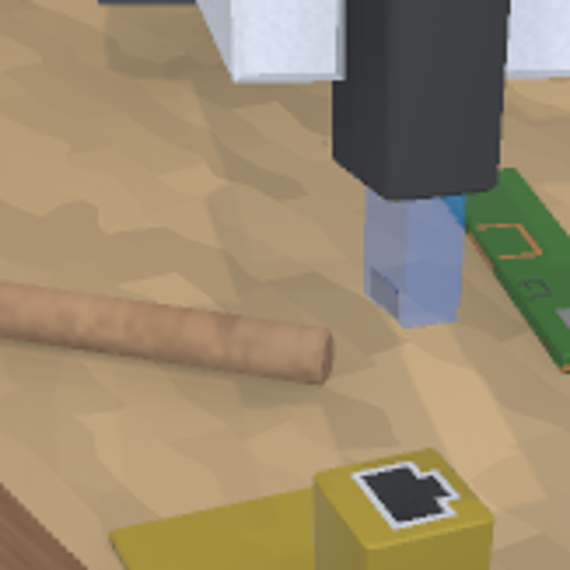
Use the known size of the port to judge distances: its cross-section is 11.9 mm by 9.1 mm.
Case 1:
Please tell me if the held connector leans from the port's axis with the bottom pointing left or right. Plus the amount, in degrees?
0°
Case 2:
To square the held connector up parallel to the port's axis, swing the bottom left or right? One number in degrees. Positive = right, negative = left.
0
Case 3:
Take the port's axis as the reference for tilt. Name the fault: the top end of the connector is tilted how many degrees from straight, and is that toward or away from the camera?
5 degrees away from the camera
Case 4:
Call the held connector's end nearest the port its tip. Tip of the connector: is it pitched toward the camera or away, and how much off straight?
Toward, 5°
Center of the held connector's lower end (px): [408, 308]
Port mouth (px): [402, 494]
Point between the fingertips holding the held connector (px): [421, 11]
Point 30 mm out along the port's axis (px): [411, 270]
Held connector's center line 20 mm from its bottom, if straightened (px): [415, 132]
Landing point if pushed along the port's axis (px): [401, 494]
